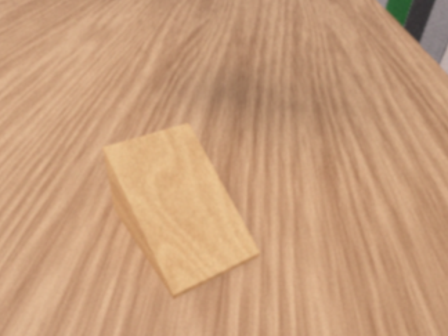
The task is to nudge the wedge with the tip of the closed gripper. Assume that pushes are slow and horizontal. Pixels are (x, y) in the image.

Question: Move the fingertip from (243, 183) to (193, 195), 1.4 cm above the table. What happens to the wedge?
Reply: It slides along with almost no turn.
